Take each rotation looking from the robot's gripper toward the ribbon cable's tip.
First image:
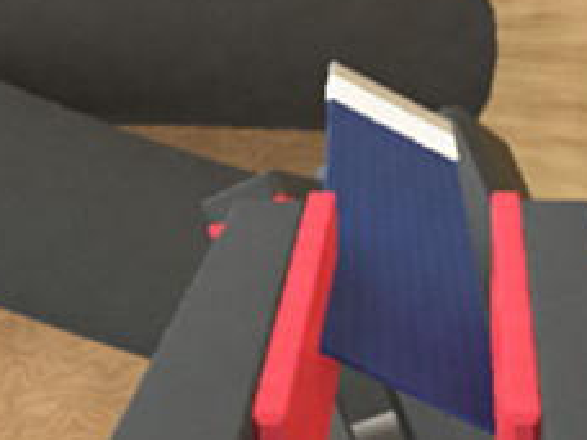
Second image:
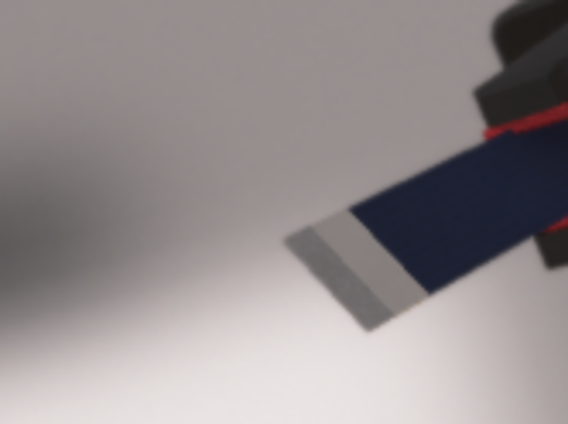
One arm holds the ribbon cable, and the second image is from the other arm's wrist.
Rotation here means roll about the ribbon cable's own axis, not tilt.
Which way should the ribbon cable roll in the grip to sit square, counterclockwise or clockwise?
Counterclockwise

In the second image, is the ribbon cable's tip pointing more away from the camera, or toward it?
Toward

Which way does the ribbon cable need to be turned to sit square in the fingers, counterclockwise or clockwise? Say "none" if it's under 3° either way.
Counterclockwise
